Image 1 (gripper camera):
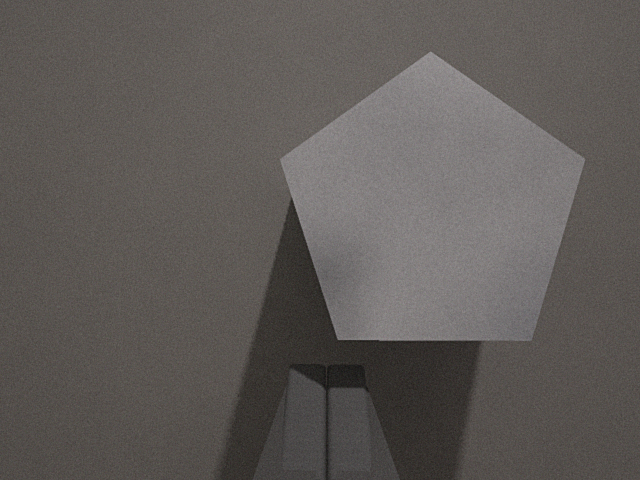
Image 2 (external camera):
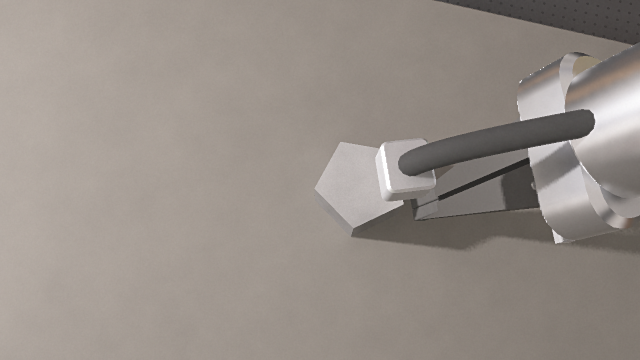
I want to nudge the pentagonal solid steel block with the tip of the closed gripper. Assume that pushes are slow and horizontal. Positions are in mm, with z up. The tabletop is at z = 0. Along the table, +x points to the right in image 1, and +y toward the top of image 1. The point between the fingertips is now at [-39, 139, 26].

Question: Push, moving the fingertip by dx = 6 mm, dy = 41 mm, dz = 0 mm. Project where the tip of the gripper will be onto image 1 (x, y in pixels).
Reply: [350, 216]

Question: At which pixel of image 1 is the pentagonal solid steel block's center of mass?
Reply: [414, 218]

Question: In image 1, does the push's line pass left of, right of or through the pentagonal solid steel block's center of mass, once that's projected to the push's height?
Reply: Left of it

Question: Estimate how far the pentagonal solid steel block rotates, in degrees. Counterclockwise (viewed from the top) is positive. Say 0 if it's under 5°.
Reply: -22
